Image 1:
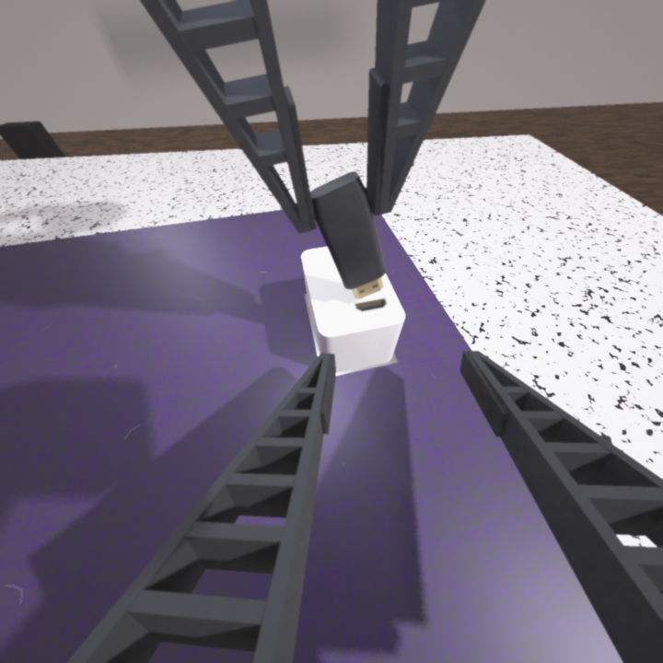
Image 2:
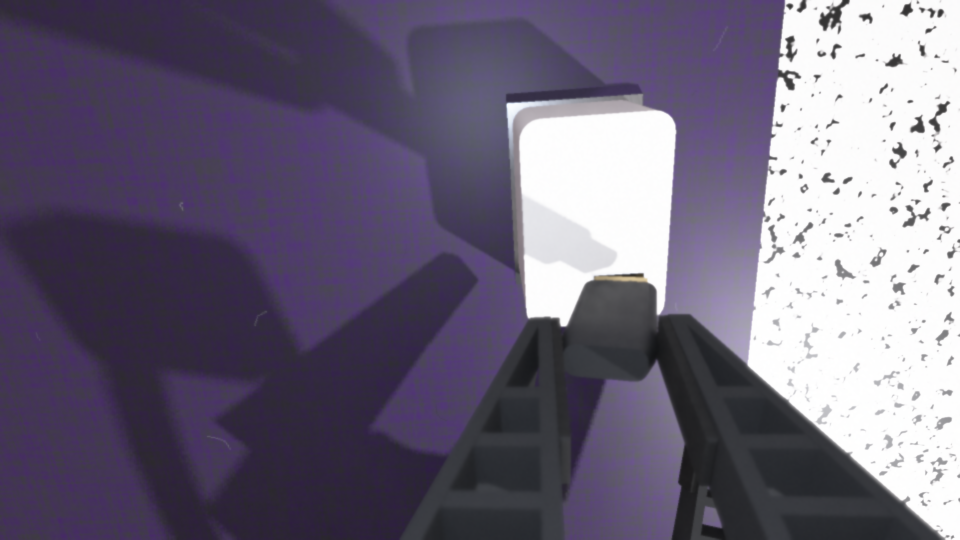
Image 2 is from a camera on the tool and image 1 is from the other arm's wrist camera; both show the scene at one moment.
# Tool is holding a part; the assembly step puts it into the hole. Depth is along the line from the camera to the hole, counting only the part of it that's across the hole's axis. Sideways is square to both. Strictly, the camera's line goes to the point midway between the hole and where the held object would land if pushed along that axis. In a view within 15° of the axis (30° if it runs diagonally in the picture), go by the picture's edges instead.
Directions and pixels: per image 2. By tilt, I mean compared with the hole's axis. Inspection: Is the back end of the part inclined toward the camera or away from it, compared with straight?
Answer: The back end is inclined 13.6° toward the camera.
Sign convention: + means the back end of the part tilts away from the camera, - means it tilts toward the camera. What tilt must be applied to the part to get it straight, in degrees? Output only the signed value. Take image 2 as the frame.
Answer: +13.6
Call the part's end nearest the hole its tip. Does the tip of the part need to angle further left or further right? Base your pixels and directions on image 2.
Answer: Further left
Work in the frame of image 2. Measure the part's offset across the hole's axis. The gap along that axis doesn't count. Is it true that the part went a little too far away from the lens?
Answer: No
